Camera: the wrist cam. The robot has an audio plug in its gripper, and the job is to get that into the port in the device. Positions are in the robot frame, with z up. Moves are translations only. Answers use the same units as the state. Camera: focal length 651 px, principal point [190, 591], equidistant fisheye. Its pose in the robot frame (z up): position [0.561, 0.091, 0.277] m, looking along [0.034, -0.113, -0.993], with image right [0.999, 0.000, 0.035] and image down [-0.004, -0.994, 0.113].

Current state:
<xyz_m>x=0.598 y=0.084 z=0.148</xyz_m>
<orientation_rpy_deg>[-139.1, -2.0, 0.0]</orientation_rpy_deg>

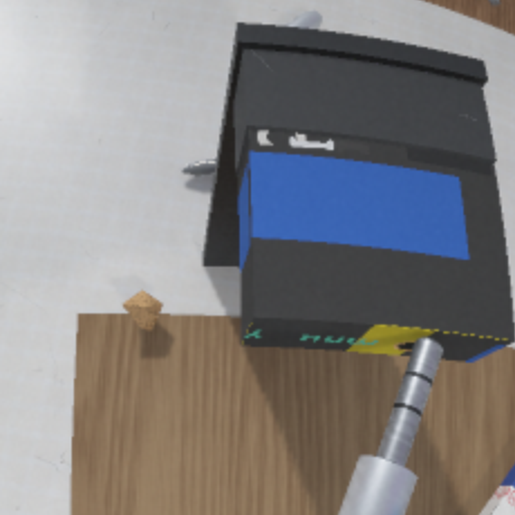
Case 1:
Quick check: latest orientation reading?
[-139.1, -2.0, 0.0]
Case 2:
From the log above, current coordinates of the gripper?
x=0.598 y=0.084 z=0.148
